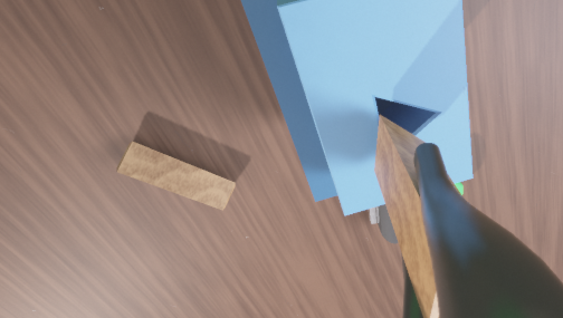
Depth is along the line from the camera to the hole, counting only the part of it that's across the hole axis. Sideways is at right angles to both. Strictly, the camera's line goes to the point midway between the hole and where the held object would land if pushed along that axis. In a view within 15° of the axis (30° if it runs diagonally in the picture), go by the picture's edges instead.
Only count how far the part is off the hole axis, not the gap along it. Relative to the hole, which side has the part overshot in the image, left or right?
Left
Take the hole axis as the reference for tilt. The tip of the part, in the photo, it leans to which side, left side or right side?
right
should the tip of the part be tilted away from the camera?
no
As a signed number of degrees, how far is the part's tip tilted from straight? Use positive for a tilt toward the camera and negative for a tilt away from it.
-2°
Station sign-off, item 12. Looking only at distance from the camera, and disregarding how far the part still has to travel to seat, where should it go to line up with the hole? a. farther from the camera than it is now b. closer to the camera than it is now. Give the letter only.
b
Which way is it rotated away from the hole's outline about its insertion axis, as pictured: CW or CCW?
CW
